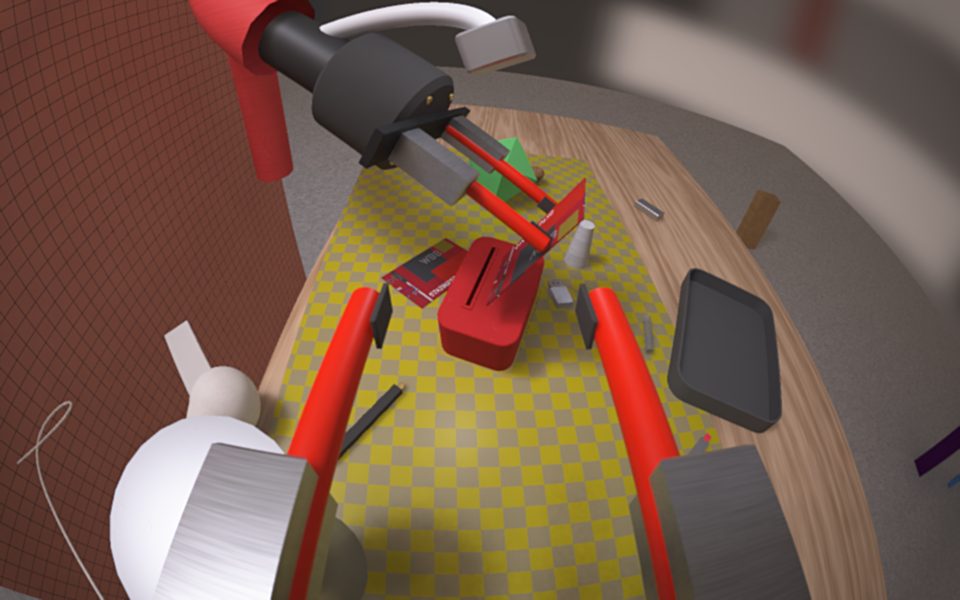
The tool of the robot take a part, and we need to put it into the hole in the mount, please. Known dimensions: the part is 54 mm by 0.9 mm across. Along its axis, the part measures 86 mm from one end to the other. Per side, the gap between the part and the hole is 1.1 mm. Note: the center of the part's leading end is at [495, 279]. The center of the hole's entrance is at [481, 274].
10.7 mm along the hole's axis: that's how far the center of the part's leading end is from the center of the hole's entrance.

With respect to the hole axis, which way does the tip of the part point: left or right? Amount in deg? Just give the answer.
Left, 32 degrees

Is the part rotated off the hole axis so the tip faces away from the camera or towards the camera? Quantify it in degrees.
Towards, 7 degrees

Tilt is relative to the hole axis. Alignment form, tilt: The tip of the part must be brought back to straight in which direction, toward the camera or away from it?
The tip must be brought back 7° away from the camera.

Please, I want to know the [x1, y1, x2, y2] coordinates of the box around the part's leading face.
[486, 258, 503, 305]

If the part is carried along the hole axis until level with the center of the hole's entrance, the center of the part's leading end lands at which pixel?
[495, 288]

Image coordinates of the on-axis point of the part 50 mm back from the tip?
[543, 234]

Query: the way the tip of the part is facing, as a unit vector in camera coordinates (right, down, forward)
[-0.55, 0.51, 0.65]

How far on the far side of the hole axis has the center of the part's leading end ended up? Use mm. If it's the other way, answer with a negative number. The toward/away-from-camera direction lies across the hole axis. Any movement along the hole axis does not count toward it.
-11.8

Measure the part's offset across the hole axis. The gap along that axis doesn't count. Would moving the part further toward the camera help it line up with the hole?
No

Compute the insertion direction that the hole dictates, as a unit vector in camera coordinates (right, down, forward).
[-0.02, 0.55, 0.84]

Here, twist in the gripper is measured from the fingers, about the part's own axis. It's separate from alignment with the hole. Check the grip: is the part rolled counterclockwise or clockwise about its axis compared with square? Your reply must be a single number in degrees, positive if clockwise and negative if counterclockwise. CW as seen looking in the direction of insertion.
-7
